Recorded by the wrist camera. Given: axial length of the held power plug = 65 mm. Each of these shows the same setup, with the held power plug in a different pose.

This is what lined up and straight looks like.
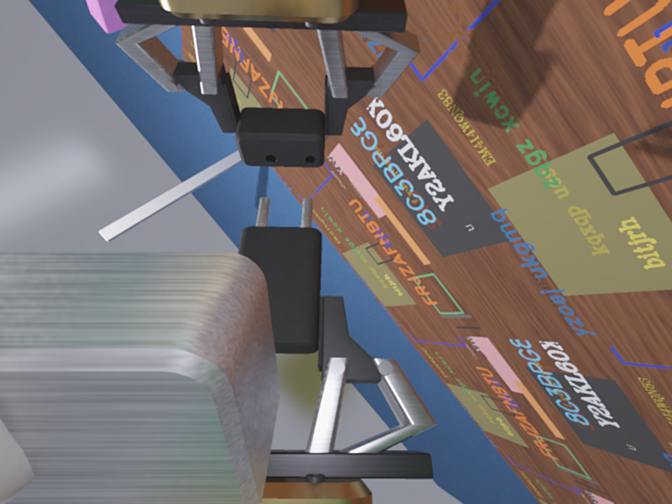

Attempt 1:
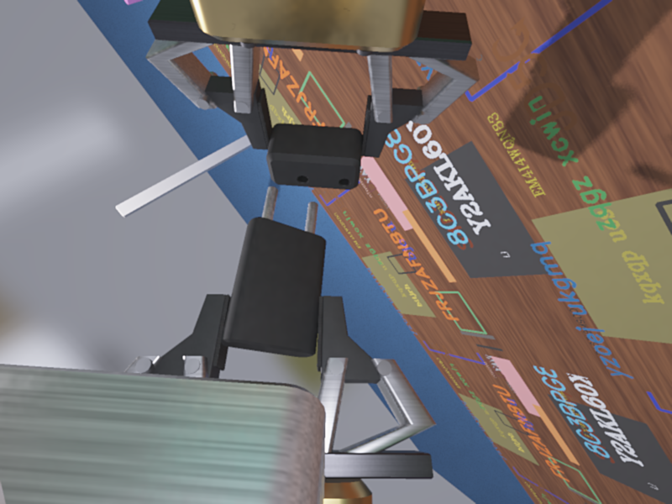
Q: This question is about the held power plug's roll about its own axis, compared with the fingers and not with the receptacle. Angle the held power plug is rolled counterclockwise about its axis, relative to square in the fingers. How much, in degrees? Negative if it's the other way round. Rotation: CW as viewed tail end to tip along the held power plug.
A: -27
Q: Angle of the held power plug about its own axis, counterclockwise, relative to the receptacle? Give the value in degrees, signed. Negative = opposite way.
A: -27
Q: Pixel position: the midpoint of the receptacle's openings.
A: x=323, y=181
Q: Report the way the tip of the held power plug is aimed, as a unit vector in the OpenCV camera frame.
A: [0.07, -0.89, 0.45]

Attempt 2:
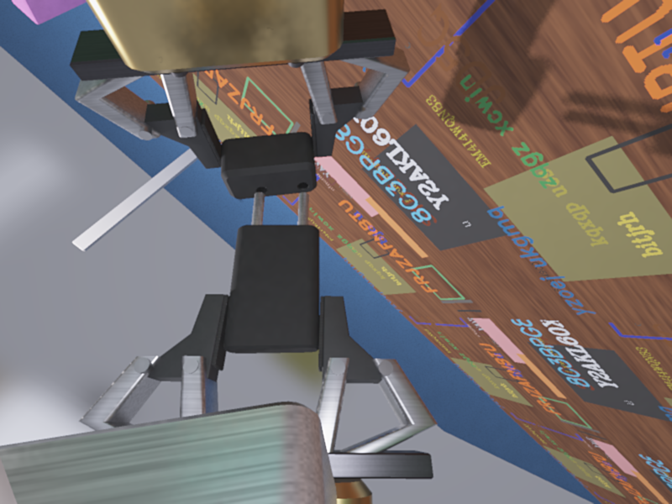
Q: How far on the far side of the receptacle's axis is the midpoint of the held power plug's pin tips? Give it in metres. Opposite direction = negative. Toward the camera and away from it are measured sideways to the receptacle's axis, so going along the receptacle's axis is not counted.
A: -0.0060
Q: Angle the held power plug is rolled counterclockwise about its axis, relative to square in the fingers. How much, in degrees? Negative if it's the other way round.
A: 0
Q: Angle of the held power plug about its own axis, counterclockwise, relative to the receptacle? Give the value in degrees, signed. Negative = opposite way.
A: -1
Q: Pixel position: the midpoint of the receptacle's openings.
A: x=282, y=188
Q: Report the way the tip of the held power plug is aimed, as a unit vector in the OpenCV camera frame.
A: [-0.02, -0.91, 0.42]

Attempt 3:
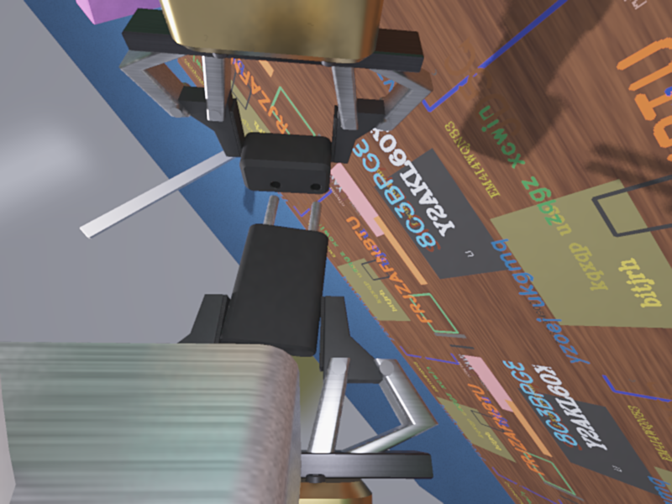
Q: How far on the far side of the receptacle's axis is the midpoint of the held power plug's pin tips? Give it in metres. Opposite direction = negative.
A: -0.0040
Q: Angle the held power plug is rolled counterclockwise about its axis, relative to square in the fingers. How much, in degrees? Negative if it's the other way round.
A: -6
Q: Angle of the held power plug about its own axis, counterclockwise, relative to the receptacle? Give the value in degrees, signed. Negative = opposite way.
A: -3
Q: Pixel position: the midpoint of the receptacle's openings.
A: x=295, y=186
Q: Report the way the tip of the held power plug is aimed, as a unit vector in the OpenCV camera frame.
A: [0.08, -0.86, 0.50]
